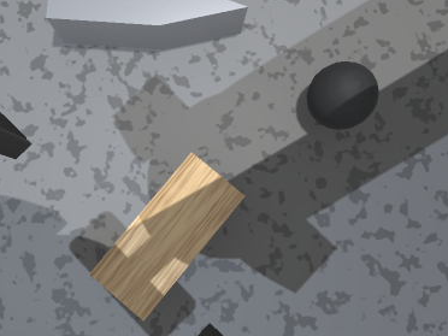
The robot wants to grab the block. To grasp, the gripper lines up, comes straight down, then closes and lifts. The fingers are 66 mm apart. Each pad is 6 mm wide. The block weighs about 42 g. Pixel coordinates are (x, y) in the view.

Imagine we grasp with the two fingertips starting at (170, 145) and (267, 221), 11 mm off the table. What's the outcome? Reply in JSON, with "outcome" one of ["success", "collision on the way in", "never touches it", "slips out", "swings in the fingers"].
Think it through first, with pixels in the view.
Way in: clear.
The fingers overlap it by 15 mm from their tips.
Width at the pads: 34 mm
Once gripped, the pads press on it head-on.
Weight: about 42 g
Center of mass: (169, 233), 38 mm horizontally from the middle of where it's gripped
The pads can hold that.
Answer: {"outcome": "success"}
